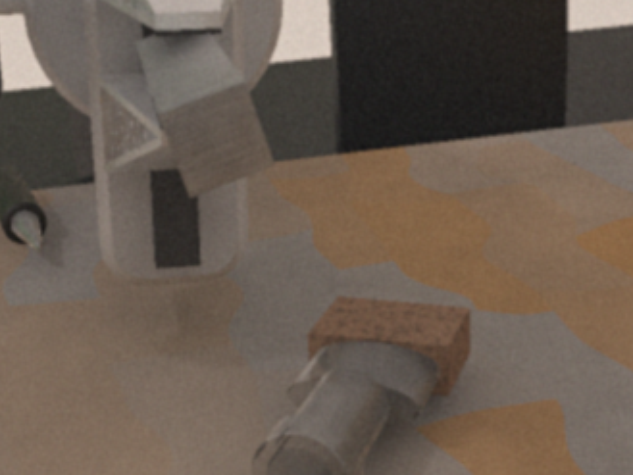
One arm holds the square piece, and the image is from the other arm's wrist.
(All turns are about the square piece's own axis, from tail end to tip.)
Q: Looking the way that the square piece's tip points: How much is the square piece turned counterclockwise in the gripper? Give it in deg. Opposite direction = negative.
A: -18

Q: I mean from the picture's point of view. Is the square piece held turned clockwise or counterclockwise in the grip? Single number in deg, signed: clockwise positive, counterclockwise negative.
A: -18

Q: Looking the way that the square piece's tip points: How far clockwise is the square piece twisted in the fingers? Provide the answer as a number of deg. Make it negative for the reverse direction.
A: 18

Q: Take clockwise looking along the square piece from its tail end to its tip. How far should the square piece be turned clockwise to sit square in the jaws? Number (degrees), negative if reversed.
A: -18
